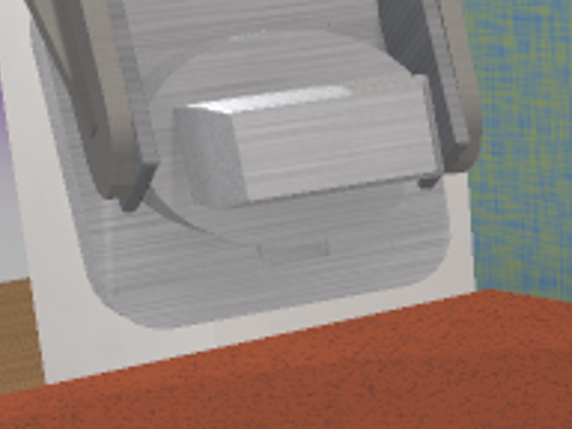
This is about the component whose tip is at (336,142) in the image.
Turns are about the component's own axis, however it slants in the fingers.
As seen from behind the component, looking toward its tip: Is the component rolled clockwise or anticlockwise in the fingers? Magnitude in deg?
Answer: Clockwise, 5°
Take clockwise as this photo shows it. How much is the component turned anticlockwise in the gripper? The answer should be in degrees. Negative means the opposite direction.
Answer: 5
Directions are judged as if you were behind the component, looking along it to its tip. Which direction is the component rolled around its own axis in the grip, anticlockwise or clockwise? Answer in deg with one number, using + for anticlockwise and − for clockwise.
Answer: -5
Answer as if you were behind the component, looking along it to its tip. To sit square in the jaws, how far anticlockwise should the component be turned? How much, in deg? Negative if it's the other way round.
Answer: 5
